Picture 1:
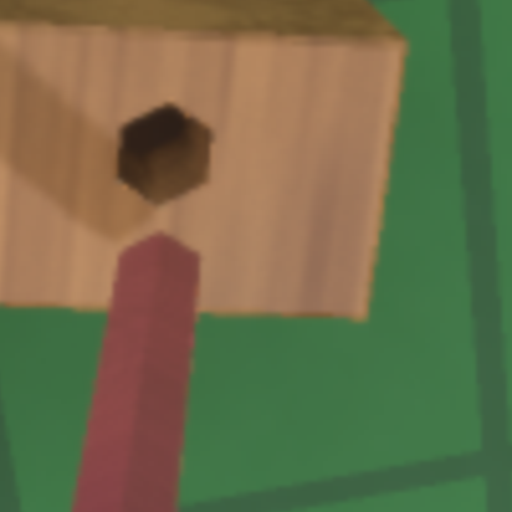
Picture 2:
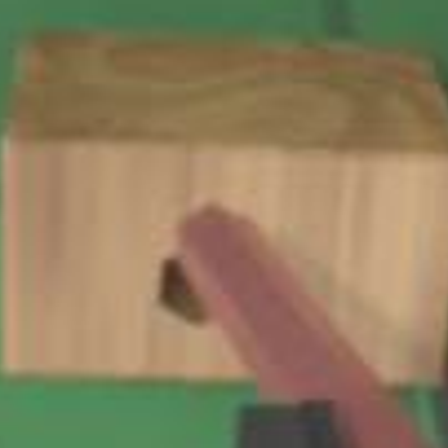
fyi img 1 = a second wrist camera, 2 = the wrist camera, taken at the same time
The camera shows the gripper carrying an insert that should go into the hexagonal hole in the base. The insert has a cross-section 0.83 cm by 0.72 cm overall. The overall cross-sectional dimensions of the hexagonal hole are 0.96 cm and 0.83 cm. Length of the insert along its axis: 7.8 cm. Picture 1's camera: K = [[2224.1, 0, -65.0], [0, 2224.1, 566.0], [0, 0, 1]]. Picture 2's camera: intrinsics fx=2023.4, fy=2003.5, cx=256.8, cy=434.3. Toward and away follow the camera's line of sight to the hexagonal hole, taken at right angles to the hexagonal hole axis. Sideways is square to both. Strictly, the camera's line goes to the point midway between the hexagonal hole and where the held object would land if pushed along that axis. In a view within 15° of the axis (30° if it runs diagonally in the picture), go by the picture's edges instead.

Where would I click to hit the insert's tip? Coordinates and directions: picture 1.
(159, 273)
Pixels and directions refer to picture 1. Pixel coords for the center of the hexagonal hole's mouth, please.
(164, 155)
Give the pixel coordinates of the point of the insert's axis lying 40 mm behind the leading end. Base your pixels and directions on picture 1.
(128, 486)
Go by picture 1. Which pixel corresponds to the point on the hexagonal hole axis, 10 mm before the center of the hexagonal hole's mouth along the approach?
(180, 187)
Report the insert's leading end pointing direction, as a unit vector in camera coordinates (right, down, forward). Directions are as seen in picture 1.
[0.14, -0.50, 0.85]
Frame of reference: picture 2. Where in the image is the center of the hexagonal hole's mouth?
(200, 285)
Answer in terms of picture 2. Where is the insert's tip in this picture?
(213, 240)
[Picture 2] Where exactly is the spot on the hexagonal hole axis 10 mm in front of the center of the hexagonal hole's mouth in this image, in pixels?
(202, 323)
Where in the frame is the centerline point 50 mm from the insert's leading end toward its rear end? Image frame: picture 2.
(346, 423)
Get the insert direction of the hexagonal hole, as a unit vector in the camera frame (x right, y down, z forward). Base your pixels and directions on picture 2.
[-0.04, -0.45, 0.89]
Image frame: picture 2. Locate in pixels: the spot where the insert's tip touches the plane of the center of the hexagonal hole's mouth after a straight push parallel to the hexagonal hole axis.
(211, 211)
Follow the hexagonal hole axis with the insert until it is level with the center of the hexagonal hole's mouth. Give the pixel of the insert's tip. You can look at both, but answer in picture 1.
(147, 243)
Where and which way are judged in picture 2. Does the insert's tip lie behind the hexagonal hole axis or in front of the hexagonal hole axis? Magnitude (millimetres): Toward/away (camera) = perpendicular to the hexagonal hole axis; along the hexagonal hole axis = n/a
in front, 8.2 mm
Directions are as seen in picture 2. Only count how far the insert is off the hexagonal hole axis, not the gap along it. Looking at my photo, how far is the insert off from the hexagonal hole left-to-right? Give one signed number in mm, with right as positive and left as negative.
+1.5 mm
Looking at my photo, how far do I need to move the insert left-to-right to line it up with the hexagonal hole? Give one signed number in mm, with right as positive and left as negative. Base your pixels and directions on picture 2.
-1.5 mm
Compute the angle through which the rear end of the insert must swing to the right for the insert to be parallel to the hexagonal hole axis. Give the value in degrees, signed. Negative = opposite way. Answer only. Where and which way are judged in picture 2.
-11
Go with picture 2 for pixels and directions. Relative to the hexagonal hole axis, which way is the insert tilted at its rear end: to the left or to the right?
right
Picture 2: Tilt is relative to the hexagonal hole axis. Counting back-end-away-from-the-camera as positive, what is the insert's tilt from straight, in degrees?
-4 degrees
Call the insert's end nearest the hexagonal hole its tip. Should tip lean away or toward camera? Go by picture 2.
toward
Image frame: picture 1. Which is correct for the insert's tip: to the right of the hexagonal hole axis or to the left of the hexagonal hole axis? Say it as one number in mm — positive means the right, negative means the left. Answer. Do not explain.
-4.6
